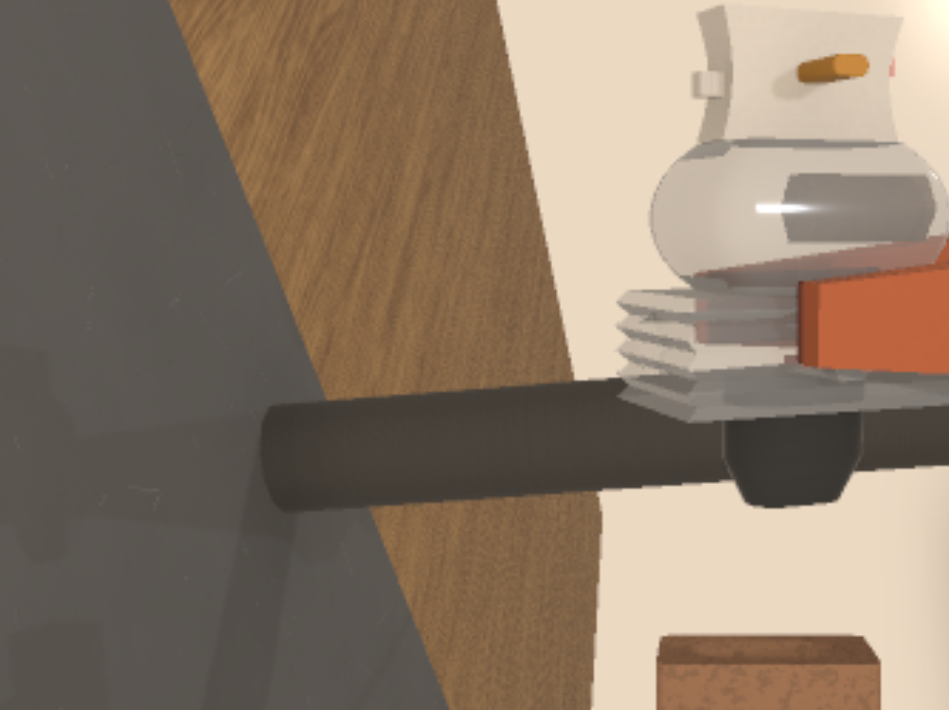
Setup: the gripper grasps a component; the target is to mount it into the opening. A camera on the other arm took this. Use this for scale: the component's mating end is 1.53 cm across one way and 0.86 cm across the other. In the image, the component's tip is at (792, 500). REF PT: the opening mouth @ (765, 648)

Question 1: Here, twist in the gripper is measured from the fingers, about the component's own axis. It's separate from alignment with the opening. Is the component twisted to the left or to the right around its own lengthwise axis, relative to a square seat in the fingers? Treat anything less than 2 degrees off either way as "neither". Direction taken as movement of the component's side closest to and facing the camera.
neither

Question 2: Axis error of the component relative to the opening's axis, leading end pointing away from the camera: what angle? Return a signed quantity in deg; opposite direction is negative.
8

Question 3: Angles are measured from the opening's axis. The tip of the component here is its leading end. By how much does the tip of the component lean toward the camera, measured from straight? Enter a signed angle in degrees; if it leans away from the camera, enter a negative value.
-8°

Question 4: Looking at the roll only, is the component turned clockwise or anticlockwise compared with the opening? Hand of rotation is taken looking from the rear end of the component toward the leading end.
Anticlockwise

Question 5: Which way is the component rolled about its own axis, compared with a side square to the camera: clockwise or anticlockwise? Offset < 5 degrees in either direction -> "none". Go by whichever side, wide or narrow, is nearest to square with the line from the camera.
Anticlockwise

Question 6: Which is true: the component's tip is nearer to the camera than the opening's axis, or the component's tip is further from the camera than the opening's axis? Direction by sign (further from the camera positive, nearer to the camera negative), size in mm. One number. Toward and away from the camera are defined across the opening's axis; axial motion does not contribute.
-4

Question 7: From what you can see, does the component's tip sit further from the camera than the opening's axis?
No

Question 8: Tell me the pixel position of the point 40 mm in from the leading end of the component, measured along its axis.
(799, 97)

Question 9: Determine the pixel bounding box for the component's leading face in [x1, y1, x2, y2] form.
[744, 492, 839, 508]

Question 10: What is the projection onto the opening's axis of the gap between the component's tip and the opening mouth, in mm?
17 mm

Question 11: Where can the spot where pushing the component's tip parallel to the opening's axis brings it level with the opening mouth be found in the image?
(790, 655)
